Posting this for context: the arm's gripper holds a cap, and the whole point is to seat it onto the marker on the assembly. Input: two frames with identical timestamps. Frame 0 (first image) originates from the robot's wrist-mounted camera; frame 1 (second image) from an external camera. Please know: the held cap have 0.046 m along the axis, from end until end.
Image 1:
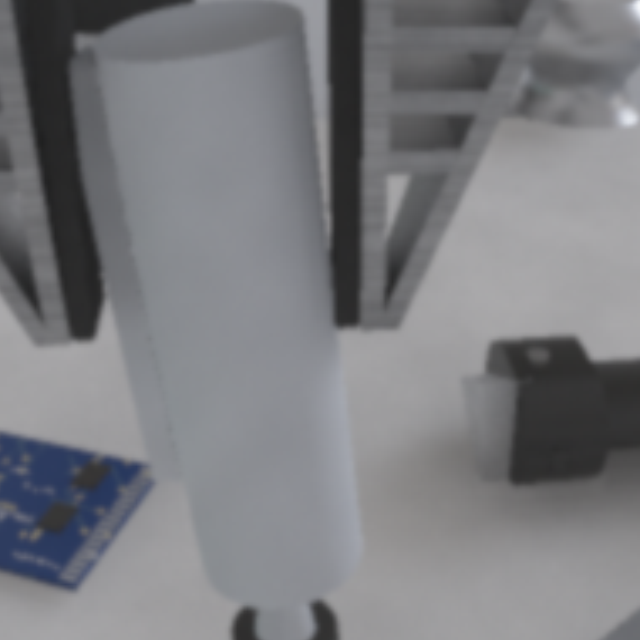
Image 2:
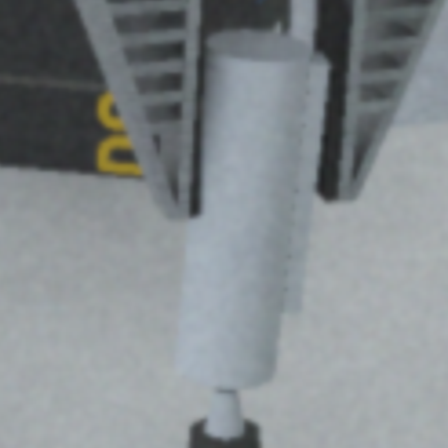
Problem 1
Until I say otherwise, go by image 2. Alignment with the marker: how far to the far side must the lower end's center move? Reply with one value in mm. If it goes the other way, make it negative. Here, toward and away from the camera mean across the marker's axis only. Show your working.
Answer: Image 2: lower end at (224, 370), marker at (225, 388)
Image 1: lower end at (282, 554), marker at (281, 578)
Let g be the gap along the axis, d the offset away from image 2's camera, and s the offset to the right in image 2
s ≈ -0.2 mm
In image 2 it looks 2.4 mm out along the axis: 0.92 g + 0.4 d = 2.4
In image 1 it looks 2.1 mm out along the axis: 0.73 g - 0.65 d + 0.23 s = 2.1
Solving: g = 2.7 mm, d = -0.2 mm
=> +0.2

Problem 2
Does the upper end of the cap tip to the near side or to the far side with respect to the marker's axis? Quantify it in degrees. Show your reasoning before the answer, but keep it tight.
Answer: Lower end at (224, 370)
30 mm back along its center line: (247, 159)
If it were straight, that would be at (228, 160)
The difference has a component of 2.0 px to the far side
At about 2.64 px/mm, that's 2.0 / 2.64 = 0.8 mm
Its upper end leans asin(0.8 / 30) = 2° that way, so its lower end points to the near side
=> far side, 2 degrees

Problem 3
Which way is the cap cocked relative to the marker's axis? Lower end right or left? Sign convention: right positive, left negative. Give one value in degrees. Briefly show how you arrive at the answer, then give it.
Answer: Lower end at (224, 370)
30 mm back along its center line: (247, 159)
If it were straight, that would be at (228, 160)
The difference has a component of 18.2 px right
At about 7.61 px/mm, that's 18.2 / 7.61 = 2.4 mm
Its upper end leans asin(2.4 / 30) = 5° that way, so its lower end points left
=> -5

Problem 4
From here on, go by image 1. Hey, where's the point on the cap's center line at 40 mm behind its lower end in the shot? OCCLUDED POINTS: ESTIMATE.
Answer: (209, 106)

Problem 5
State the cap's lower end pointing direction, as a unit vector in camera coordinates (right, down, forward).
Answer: [0.08, 0.78, 0.62]

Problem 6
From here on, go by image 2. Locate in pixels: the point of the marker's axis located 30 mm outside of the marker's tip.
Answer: (229, 180)

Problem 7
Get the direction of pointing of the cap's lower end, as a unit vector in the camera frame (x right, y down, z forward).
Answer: [-0.06, 0.89, 0.45]

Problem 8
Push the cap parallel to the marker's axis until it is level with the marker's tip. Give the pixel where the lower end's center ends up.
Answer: (224, 389)

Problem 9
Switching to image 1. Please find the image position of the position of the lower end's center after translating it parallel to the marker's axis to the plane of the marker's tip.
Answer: (284, 577)

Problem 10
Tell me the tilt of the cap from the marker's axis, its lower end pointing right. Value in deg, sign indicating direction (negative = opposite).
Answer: +5

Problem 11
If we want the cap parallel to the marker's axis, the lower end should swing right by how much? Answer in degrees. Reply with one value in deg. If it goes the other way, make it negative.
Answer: -5
